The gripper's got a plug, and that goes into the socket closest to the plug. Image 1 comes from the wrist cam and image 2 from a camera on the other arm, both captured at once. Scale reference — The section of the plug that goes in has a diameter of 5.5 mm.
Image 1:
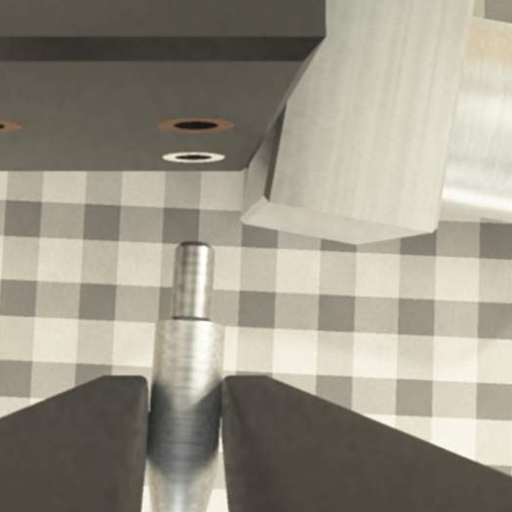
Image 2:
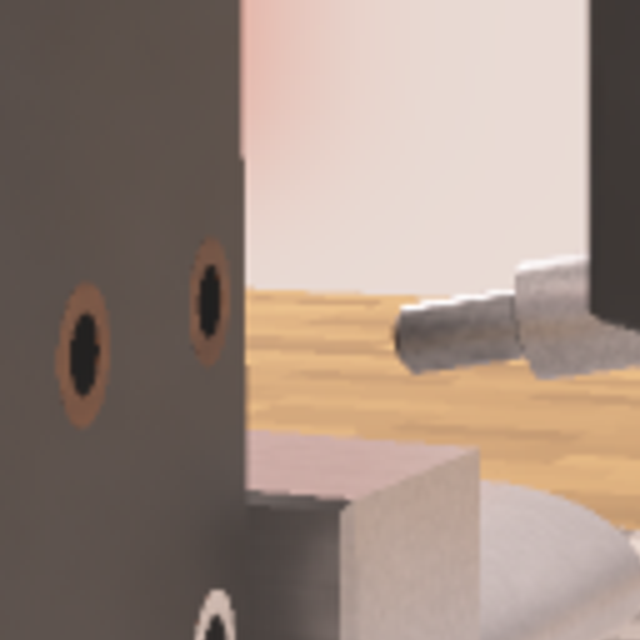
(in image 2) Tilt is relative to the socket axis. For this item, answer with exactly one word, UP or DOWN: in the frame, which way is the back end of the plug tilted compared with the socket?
UP
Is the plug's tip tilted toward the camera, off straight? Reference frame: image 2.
No.
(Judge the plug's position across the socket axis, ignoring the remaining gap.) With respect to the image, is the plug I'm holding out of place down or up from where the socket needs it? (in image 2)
down
